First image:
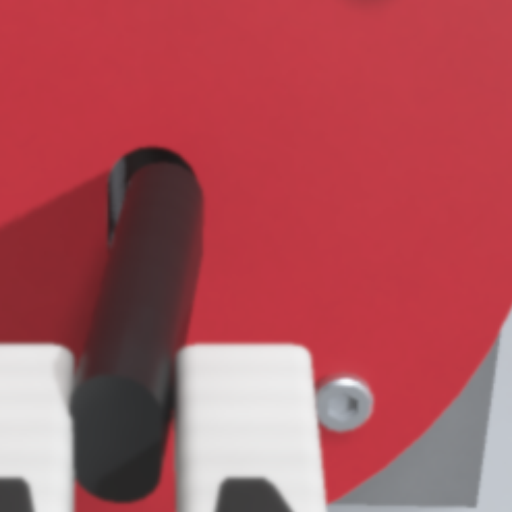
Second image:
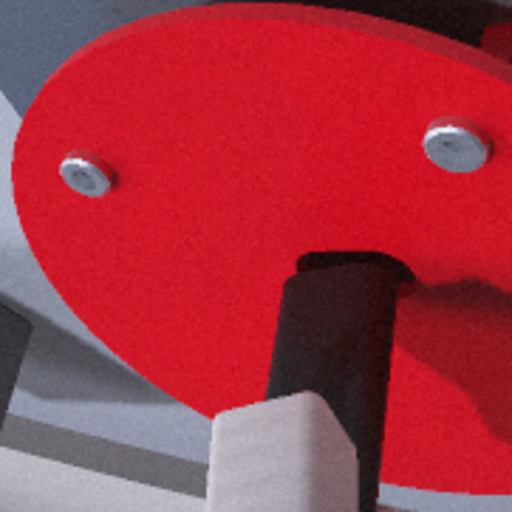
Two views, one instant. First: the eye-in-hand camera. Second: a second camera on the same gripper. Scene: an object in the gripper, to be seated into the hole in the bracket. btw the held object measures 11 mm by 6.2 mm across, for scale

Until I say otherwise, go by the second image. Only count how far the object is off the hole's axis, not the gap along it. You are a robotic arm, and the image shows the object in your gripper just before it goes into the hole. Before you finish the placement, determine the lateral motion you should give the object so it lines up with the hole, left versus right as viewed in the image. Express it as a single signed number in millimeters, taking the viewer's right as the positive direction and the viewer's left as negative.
+1 mm
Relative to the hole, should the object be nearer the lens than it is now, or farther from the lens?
Farther
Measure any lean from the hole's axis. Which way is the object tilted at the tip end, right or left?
Left
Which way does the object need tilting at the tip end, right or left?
Right
